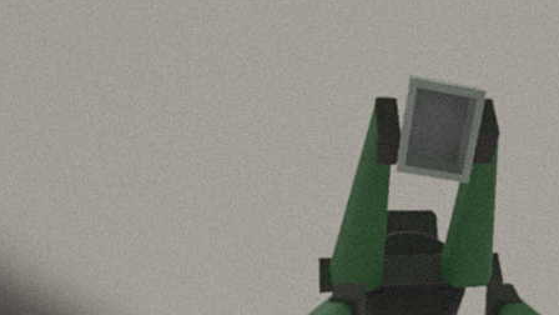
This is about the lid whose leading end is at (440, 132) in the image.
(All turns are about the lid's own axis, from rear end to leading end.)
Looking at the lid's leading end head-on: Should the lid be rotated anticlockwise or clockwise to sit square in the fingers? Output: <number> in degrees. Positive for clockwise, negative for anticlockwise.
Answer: -9
